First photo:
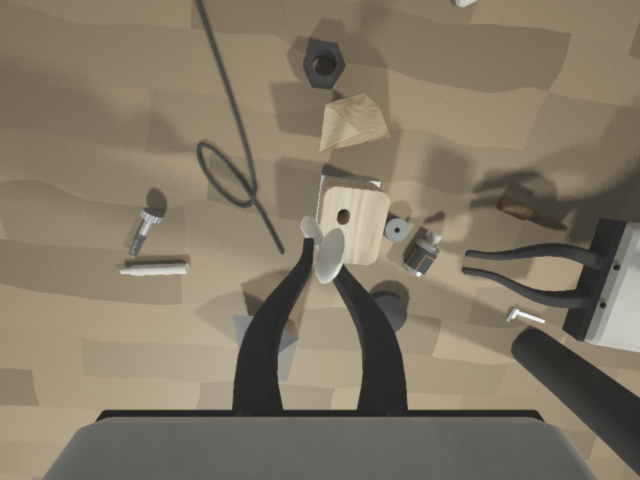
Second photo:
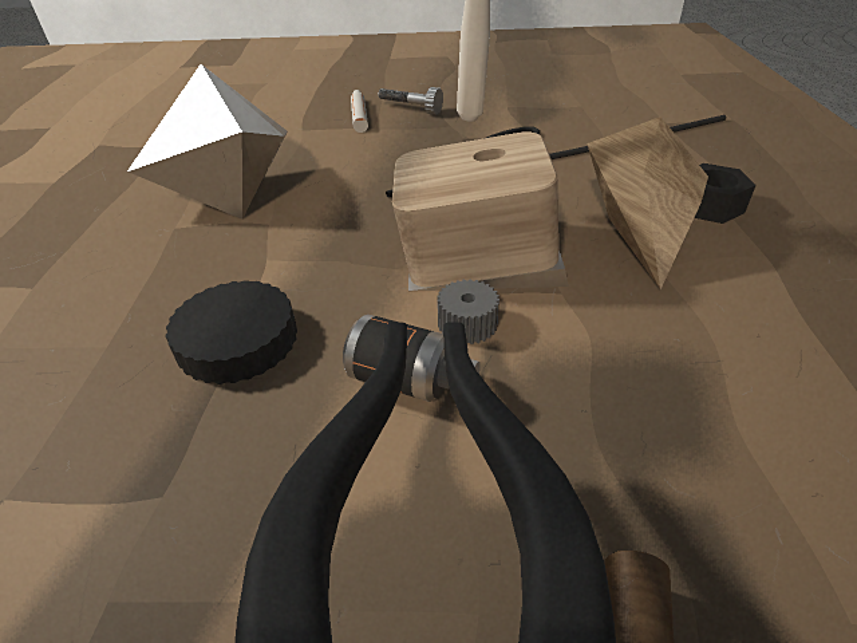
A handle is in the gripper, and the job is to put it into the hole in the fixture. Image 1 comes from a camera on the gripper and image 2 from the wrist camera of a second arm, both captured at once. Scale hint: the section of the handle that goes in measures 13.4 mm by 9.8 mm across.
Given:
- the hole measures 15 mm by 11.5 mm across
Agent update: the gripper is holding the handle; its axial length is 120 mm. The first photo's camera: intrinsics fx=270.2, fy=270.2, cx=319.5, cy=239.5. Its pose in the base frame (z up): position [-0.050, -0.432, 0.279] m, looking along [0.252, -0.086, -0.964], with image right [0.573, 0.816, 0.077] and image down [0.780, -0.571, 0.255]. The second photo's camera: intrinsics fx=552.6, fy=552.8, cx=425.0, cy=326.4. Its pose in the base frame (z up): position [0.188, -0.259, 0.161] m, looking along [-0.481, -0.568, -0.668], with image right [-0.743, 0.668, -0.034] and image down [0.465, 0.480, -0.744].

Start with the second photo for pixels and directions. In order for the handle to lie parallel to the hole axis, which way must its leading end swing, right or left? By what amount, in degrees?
right, 11°
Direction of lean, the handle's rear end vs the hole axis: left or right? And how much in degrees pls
right, 11°
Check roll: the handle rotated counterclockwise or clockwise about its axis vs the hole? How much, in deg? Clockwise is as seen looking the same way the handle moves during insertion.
clockwise, 18°
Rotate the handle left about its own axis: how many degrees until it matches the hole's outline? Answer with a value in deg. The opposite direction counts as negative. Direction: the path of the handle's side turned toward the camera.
-18
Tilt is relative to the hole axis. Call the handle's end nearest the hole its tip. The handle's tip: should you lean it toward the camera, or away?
toward
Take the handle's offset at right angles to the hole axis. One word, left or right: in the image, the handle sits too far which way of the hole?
left
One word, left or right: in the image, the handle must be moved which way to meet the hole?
right
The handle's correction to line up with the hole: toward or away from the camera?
Toward
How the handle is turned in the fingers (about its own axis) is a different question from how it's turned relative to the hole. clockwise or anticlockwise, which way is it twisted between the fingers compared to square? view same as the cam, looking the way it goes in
clockwise
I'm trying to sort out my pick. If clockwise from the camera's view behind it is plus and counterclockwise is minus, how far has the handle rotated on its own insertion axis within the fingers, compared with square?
24°
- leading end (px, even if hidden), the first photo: [306, 222]
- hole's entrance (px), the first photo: [343, 217]
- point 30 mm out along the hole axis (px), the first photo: [348, 229]
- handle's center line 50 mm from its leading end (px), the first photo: [314, 234]
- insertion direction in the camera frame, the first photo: [-0.06, -0.39, 0.92]
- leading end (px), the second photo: [469, 118]
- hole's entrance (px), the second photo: [489, 154]
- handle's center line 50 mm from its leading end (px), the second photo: [477, 8]
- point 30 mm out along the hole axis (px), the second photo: [482, 89]
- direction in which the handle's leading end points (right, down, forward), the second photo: [-0.01, 0.69, 0.73]
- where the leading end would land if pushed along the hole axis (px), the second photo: [470, 129]
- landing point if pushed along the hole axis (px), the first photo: [306, 220]
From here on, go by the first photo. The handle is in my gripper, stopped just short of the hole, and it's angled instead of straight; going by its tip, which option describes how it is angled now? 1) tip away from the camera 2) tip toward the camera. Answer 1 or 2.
1
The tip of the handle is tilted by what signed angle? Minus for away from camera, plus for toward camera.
-8°
